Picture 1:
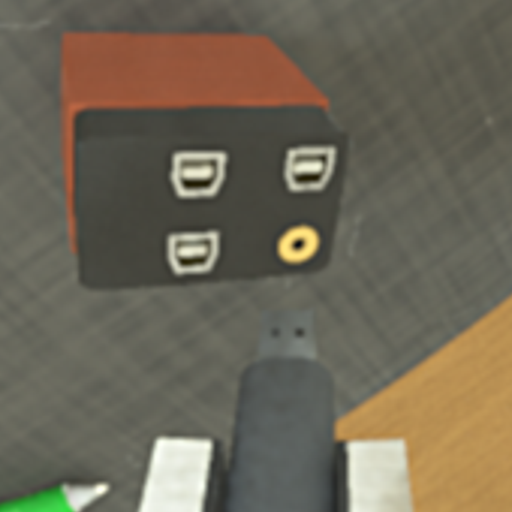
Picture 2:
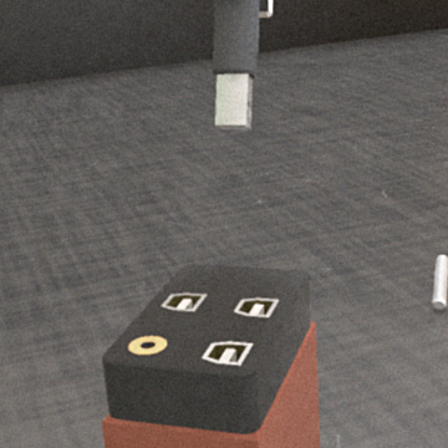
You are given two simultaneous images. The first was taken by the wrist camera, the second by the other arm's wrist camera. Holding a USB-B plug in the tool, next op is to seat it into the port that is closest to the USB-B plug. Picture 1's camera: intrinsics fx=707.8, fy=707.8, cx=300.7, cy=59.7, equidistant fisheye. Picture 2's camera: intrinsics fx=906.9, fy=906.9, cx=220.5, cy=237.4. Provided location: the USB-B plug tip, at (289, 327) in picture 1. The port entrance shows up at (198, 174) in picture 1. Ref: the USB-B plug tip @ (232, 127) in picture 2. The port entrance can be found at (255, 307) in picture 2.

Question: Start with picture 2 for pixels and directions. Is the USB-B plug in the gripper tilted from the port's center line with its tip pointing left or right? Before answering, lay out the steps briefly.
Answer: Tip at (232, 127)
20 mm back along its center line: (236, 41)
If it were straight, that would be at (227, 40)
The difference has a component of 9.0 px right
At about 4.41 px/mm, that's 9.0 / 4.41 = 2.0 mm
Its rear end leans asin(2.0 / 20) = 6° that way, so its tip points left
Final answer: left
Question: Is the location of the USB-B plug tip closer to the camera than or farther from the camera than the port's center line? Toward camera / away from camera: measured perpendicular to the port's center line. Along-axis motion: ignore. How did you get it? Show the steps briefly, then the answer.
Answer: Picture 2: tip at (232, 127), port at (255, 307)
Picture 1: tip at (289, 327), port at (198, 174)
Let g be the gap along the axis, d the offset away from picture 2's camera, and s the offset to the right in picture 2
s ≈ -2.8 mm
In picture 2 it looks 41.5 mm out along the axis: 0.9 g + 0.43 d = 41.5
In picture 1 it looks 2.7 mm across the axis (right is positive): -0.99 d + 0.12 s = 2.7
Solving: g = 47.6 mm, d = -3.1 mm
Final answer: closer
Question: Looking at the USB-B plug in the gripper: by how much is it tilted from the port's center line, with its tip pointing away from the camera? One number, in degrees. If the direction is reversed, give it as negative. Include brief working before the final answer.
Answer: If it were straight, the USB-B plug would be seen about 76° from end-on
It's seen about 96° from end-on
Its rear end leans 96 - 76 = 20° farther from the camera, so its tip points closer to the camera
Final answer: -20
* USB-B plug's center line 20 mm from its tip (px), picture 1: (284, 421)
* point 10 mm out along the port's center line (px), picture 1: (209, 198)
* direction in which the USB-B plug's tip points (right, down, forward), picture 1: [0.02, -0.31, 0.95]
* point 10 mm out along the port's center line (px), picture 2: (253, 270)
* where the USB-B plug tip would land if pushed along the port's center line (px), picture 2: (245, 312)
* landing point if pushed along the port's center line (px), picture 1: (215, 181)
